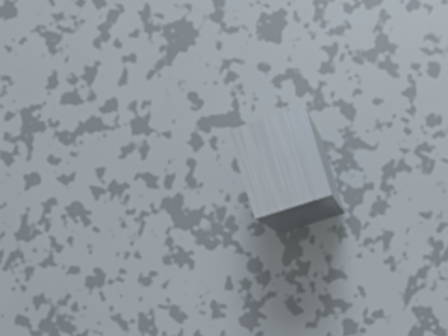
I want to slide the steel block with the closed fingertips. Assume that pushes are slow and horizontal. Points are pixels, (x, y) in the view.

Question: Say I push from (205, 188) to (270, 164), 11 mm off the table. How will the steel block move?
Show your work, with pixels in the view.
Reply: In the view, it goes mostly right.
The center of mass is at (291, 175). Projected to the push's height, it's at (295, 180).
The push's line passes above the center of mass.
Pushing right, above the center of mass, turns it clockwise.
Answer: It slides, and turns clockwise by about 20° (seen from above).
